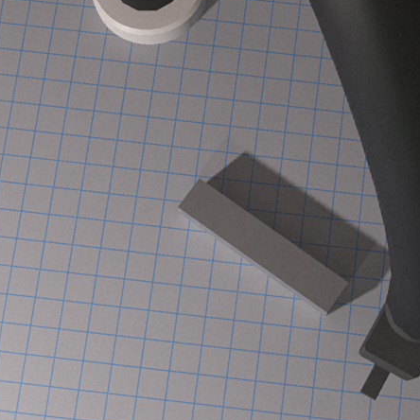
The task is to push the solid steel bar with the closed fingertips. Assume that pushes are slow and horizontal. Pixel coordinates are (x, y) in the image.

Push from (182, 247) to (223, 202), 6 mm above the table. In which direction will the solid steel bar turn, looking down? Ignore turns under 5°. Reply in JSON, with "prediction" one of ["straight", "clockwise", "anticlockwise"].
{"prediction": "clockwise"}
